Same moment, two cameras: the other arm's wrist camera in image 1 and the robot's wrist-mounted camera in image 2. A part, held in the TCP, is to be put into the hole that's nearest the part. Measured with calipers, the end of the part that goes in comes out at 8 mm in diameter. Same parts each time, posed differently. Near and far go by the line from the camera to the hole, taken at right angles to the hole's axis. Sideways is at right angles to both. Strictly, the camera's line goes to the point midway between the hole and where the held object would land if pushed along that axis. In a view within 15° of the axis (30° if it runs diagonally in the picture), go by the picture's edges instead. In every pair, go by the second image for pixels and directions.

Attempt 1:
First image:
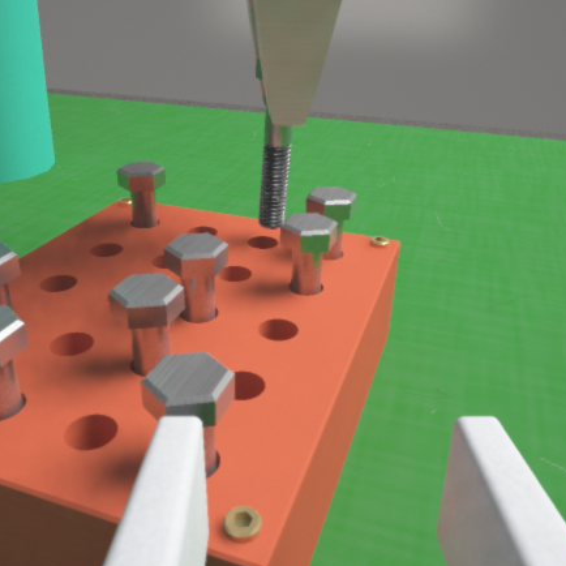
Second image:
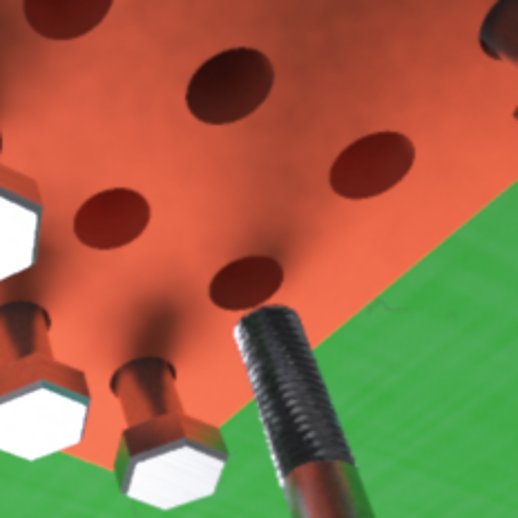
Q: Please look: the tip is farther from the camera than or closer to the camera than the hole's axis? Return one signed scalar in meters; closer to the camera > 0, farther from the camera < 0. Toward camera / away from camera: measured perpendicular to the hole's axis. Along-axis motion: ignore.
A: -0.0032
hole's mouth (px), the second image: x=245, y=283

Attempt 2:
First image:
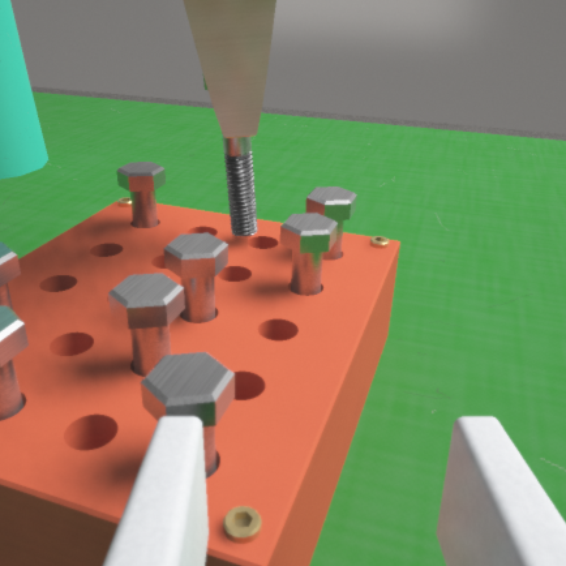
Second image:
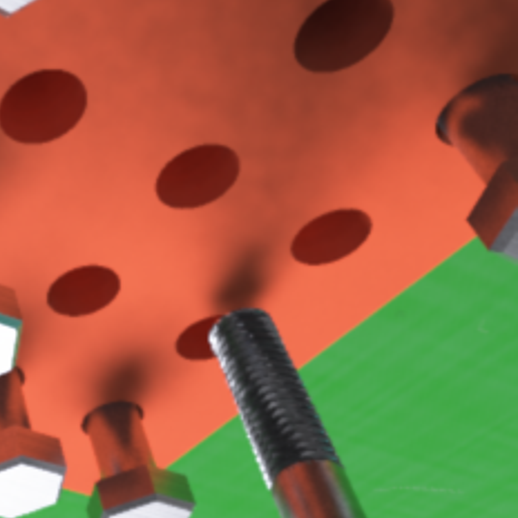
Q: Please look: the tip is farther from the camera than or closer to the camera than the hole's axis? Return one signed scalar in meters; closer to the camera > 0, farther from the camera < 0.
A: 0.0040
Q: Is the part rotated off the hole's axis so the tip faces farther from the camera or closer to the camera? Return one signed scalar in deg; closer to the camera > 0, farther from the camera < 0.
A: -6
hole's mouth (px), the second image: x=210, y=338

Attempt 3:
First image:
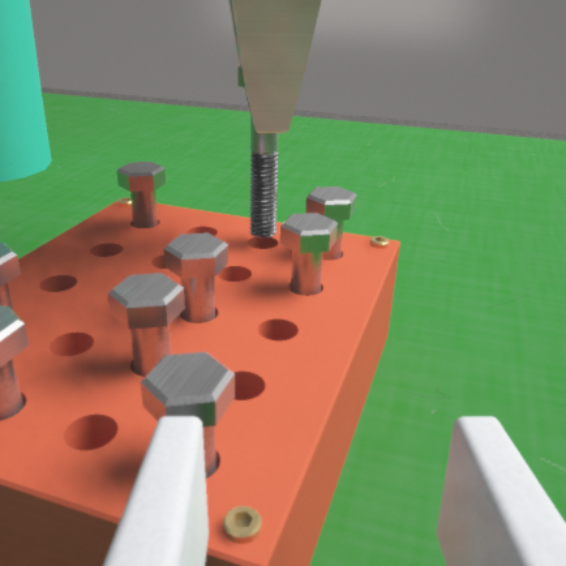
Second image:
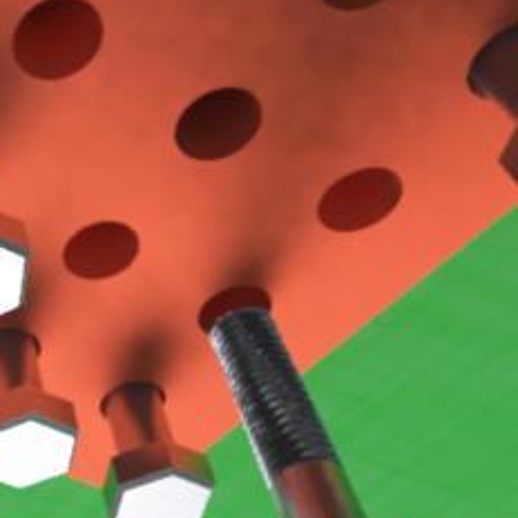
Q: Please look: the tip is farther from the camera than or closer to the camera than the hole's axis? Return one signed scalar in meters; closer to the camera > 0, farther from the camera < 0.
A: 0.0000
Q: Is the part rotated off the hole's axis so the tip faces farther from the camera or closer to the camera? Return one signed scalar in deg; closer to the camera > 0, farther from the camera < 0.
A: 0
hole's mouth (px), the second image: x=234, y=312

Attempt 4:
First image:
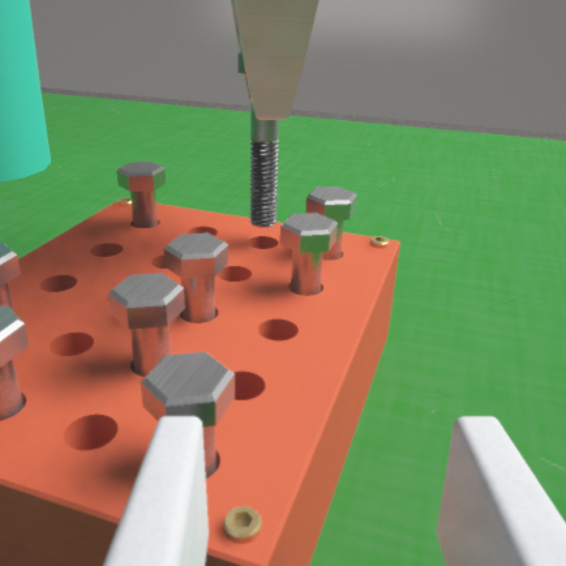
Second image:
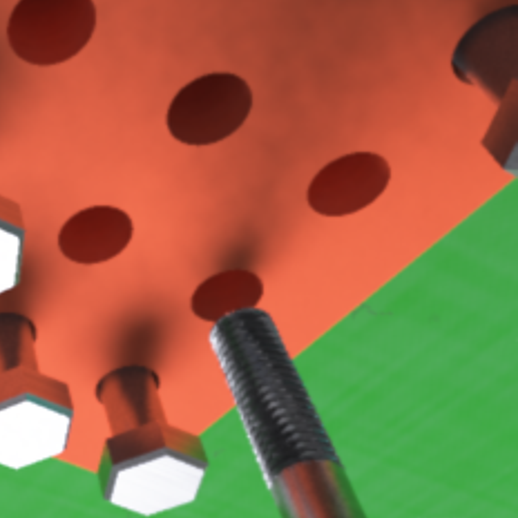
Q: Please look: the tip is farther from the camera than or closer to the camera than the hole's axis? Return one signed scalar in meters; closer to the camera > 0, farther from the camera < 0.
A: 0.0000
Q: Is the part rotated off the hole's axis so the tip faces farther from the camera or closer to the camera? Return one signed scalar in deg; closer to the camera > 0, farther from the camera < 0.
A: 0
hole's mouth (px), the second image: x=226, y=296
